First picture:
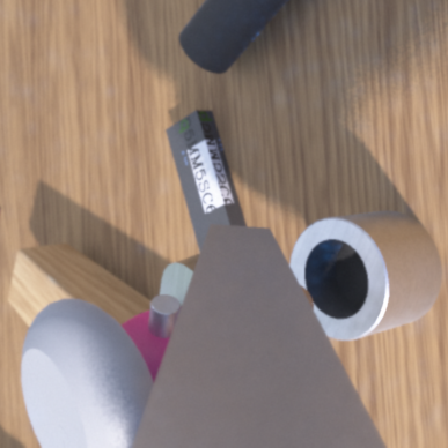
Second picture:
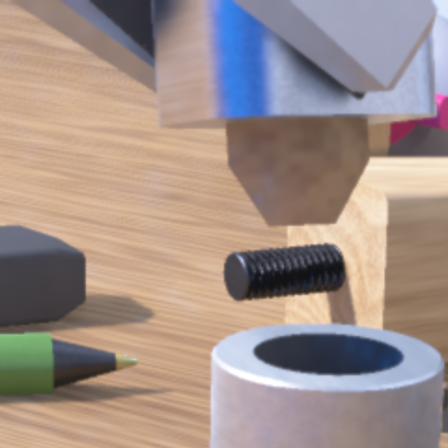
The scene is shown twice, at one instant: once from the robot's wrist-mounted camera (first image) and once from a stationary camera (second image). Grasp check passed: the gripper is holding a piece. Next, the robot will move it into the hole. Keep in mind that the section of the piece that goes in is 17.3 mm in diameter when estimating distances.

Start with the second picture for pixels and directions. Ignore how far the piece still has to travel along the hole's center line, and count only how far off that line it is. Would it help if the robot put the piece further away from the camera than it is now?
Yes
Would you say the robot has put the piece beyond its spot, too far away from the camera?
No
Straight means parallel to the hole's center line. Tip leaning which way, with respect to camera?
Toward the camera.
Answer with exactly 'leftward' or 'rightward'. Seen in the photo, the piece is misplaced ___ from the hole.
leftward
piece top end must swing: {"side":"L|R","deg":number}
{"side":"R","deg":5}
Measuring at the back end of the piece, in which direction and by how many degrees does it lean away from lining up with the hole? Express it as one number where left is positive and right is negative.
+5°
